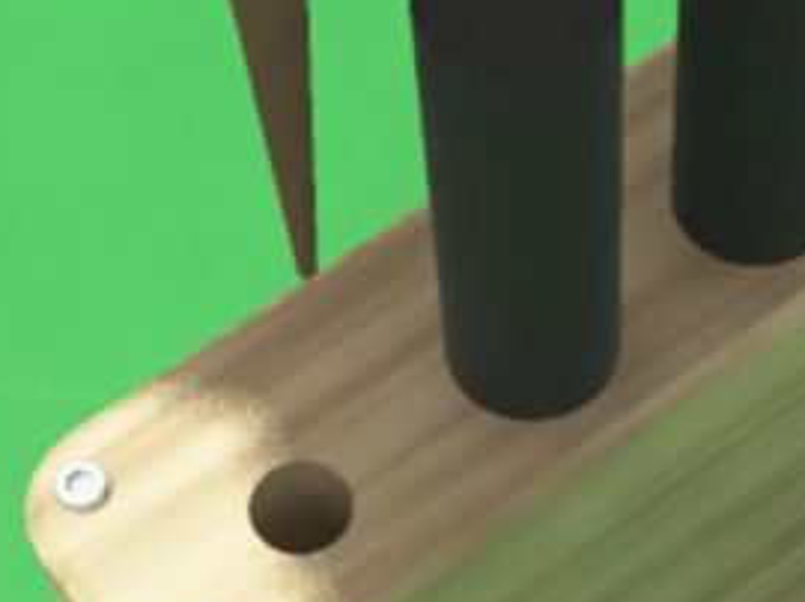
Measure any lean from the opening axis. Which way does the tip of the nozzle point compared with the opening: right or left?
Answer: Left
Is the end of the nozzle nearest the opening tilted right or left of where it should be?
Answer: left
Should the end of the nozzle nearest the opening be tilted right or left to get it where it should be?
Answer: right
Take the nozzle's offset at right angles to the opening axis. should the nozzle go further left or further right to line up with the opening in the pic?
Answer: further left
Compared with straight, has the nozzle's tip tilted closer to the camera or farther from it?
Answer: Closer to the camera.
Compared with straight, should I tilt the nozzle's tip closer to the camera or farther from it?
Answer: Farther from the camera.
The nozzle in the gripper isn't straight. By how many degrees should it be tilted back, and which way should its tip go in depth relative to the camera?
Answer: 4.1°, tip away from the camera
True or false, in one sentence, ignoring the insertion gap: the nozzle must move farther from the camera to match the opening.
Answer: False, it must not move farther from the camera.
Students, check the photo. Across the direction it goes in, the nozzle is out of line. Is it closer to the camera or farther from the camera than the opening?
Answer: Farther
